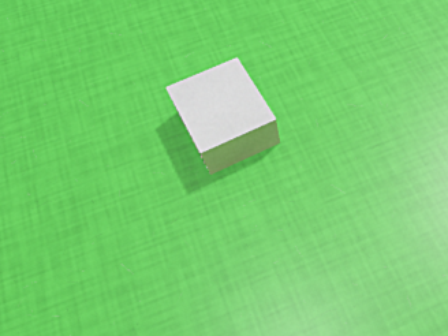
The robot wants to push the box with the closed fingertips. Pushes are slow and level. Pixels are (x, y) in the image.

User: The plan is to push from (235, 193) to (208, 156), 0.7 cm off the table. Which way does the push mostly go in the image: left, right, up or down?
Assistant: up

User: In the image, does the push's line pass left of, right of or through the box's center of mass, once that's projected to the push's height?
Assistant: Left of it

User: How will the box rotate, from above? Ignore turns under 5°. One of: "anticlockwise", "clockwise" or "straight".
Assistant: clockwise
